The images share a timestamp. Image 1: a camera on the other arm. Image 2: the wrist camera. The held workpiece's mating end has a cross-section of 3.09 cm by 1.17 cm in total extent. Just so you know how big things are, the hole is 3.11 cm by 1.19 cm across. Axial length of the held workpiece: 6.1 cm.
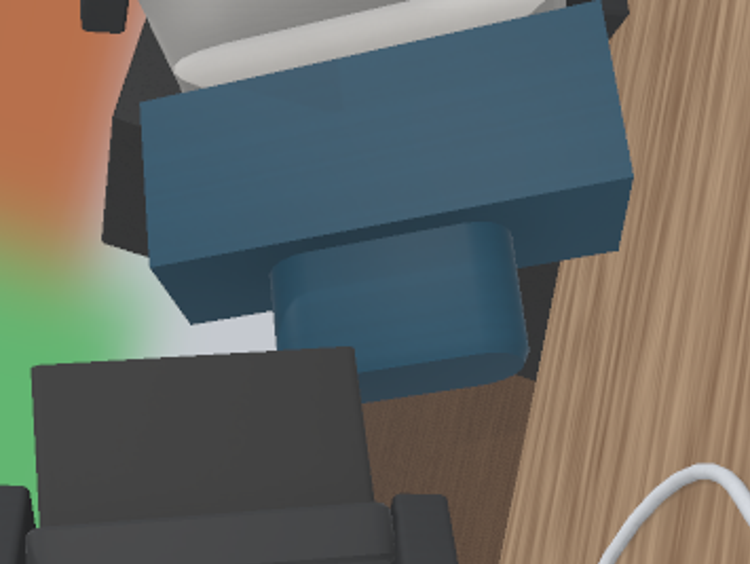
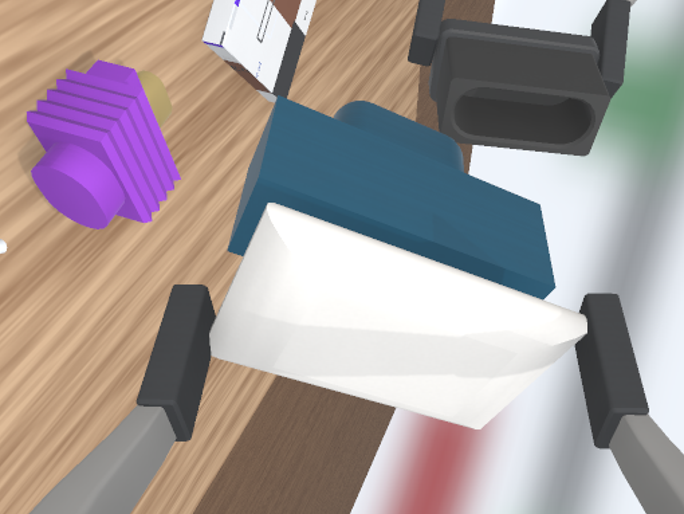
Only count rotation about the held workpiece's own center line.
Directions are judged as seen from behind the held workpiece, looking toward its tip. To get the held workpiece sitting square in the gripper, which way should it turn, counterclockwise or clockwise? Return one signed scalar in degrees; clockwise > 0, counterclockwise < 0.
-25
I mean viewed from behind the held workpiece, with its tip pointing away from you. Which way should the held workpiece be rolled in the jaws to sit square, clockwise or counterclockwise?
counterclockwise
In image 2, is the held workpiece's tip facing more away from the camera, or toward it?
away
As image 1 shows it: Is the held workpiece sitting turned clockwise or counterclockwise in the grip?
counterclockwise
